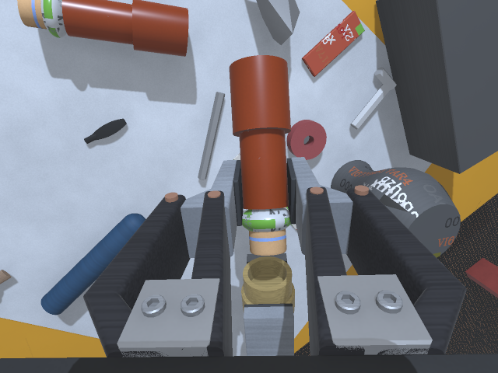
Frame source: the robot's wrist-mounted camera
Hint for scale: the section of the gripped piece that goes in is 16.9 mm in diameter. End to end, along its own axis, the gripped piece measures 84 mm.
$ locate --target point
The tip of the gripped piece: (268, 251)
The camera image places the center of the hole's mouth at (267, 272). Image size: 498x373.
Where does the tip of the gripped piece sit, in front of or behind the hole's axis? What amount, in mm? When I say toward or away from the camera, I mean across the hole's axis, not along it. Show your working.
Leading end at (268, 251), hole at (267, 272)
Gap along the axis ≈ 14.3 mm
Pushed straight in, it lands at (269, 275)
Its miss has a component of 2.6 px toward the viewer
Scale that way ≈ 1.46 px/mm
Offset = 2.6 / 1.46 = 1.8 mm
=> In front, 1.8 mm
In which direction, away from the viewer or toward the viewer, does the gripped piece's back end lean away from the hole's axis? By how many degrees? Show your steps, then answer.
If it were straight, the gripped piece would be seen about 51° from end-on
It's seen about 77° from end-on
Its back end leans 77 - 51 = 26° away from the viewer, so its leading end points toward the viewer
=> Away, 26 degrees
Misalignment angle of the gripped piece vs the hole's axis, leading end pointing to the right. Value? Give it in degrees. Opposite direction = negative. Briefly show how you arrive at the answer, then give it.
Leading end at (268, 251)
50 mm back along its center line: (262, 142)
If it were straight, that would be at (264, 148)
The difference has a component of 2.1 px to the left
At about 2.38 px/mm, that's 2.1 / 2.38 = 0.9 mm
Its back end leans asin(0.9 / 50) = 1° that way, so its leading end points to the right
=> 1
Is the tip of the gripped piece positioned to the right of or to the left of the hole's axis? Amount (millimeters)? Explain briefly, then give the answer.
Leading end at (268, 251), hole at (267, 272)
Gap along the axis ≈ 14.3 mm
Pushed straight in, it lands at (269, 275)
Its miss has a component of 1.8 px to the right
Scale that way ≈ 2.07 px/mm
Offset = 1.8 / 2.07 = 0.9 mm
=> Right, 0.9 mm
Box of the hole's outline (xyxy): [247, 259, 286, 286]
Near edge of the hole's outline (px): (267, 287)
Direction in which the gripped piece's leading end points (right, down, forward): [0.06, 1.00, 0.01]
